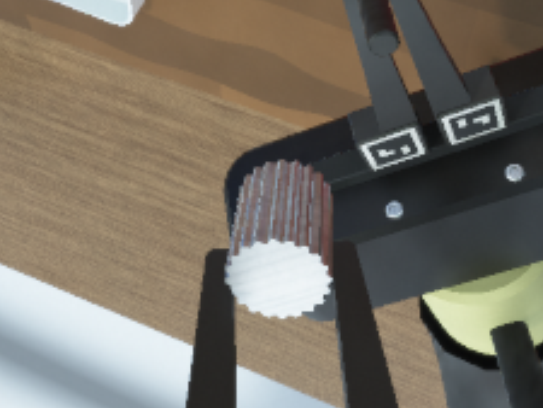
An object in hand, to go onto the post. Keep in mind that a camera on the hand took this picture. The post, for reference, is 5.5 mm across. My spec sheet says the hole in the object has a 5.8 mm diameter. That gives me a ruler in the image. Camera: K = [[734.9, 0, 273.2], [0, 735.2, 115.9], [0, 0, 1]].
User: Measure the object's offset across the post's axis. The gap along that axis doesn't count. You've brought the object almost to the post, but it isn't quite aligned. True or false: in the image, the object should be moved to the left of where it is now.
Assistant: False
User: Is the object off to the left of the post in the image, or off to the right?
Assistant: It's off to the left.
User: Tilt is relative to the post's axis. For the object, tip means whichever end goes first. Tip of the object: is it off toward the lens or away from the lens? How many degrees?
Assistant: Away from the lens, 11°
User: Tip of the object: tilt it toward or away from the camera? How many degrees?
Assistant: Toward, 11°
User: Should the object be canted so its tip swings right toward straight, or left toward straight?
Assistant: Left
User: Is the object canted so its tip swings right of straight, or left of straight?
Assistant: Right
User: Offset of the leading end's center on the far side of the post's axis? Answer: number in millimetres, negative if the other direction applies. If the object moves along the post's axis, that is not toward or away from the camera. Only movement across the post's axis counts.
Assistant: 19.9
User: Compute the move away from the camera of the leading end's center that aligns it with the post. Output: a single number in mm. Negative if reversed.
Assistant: -19.9
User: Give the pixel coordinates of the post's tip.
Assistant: (384, 45)
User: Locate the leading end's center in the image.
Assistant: (286, 197)
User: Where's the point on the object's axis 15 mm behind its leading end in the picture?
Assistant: (280, 255)
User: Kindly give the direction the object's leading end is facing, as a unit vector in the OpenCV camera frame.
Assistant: [0.08, -0.53, 0.85]
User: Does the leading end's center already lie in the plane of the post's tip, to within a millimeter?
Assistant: no
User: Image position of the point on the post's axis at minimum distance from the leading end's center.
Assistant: (397, 95)
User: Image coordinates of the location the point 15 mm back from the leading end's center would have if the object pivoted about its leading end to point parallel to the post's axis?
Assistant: (291, 266)
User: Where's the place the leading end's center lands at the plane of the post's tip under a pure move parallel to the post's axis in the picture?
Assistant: (282, 145)
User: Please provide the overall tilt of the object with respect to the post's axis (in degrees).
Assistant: 12
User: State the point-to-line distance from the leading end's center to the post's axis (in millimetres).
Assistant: 28.9
